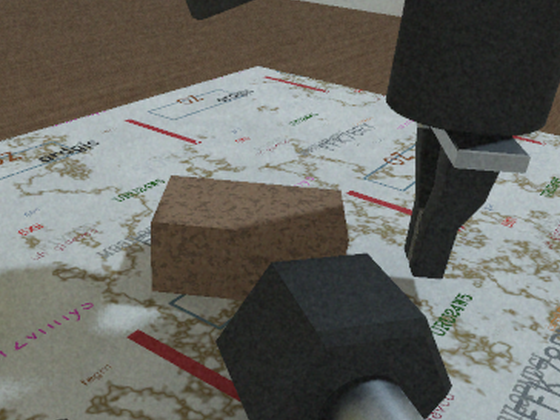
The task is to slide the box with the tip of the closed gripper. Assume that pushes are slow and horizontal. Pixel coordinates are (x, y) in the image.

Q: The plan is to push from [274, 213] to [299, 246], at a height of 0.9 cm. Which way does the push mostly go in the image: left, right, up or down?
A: down

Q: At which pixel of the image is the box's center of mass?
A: [249, 239]

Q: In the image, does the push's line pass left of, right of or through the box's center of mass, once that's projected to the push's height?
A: Right of it

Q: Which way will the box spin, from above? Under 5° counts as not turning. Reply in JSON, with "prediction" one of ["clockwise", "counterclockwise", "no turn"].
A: {"prediction": "clockwise"}
